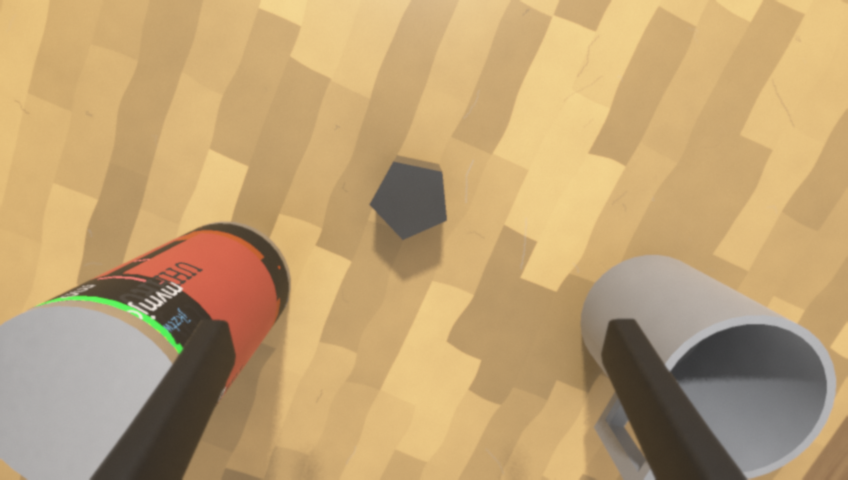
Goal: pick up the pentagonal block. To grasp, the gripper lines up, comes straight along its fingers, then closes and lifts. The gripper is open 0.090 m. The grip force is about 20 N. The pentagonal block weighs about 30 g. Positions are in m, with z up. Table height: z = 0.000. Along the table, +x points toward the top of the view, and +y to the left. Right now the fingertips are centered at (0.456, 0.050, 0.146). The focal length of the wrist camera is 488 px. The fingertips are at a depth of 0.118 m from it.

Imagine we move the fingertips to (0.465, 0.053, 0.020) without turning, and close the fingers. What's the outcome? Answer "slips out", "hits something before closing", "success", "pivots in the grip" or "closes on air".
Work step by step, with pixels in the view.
Open fingertips: (321, 209) and (505, 209)
Their height above the table: 0.020 m
Way in: clear.
The fingers overlap it by 0.022 m from their tips.
Width at the pads: 0.034 m
Once gripped, the pads press on it about 20° from head-on.
Weight: about 30 g
Center of mass: (411, 193)
The pads can hold that.
Answer: success

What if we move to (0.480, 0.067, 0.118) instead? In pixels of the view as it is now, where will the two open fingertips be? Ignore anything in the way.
(202, 219) and (516, 219)

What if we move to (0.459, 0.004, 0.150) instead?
(424, 333) and (806, 332)

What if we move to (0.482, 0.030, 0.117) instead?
(333, 210) and (646, 210)
